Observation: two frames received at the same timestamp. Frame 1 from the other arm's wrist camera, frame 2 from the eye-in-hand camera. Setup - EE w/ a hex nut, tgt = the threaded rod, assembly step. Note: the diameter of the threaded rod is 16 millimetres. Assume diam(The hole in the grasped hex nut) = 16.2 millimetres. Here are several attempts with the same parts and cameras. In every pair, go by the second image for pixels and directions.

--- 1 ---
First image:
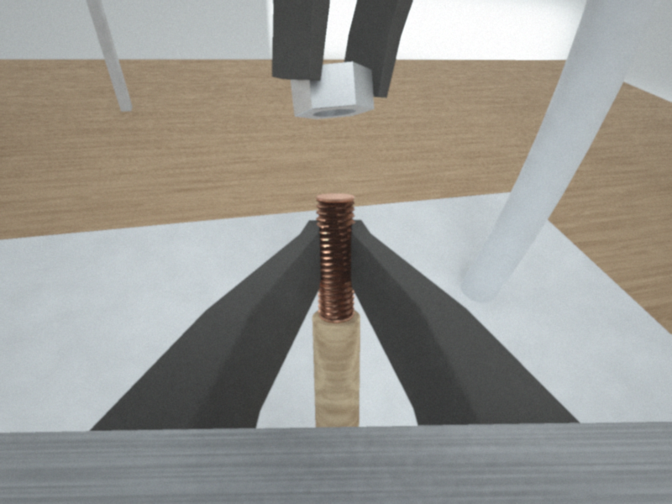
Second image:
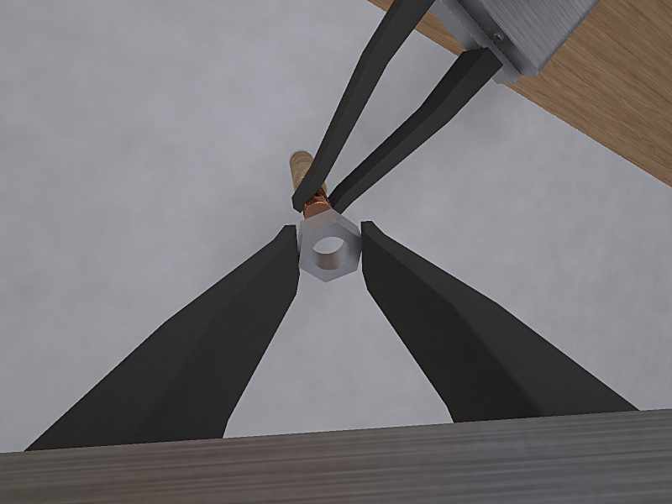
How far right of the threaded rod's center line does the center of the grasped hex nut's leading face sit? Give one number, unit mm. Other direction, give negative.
0
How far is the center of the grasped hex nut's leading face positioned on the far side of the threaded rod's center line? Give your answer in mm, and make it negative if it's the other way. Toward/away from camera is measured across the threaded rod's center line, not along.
0
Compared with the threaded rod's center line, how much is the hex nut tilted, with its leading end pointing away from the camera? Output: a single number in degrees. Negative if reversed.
-7
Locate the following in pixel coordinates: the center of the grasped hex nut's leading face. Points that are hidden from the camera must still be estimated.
x=326, y=238
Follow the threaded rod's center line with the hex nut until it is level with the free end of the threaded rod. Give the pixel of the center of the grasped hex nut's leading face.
x=319, y=216
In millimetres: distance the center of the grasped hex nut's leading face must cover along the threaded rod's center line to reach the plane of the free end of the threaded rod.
31 mm

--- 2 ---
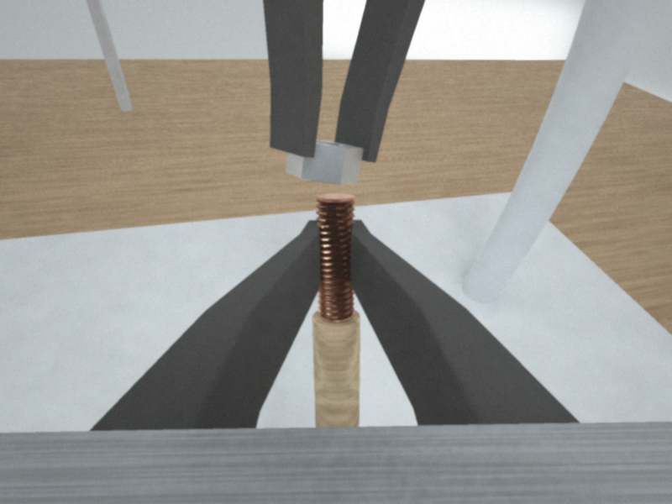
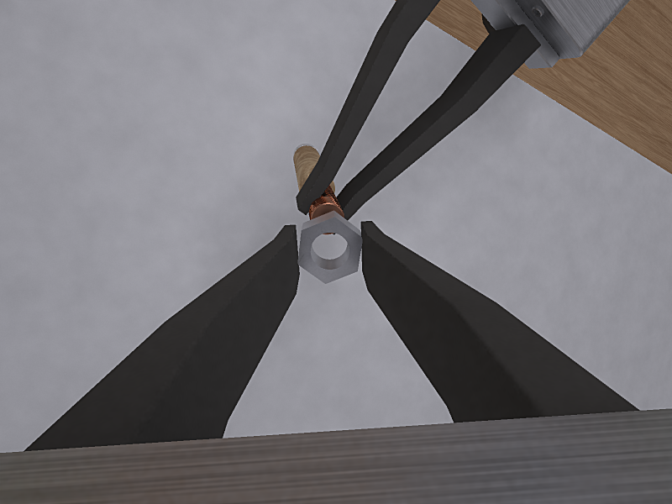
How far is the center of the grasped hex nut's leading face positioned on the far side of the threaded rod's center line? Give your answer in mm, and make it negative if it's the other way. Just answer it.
+8
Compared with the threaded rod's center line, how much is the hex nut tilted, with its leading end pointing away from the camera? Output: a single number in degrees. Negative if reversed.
+8
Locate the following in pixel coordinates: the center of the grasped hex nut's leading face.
x=329, y=242
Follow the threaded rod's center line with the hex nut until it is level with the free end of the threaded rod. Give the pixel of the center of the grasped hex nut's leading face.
x=327, y=236
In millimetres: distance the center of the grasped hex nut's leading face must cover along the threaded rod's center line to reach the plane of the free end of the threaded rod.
7 mm
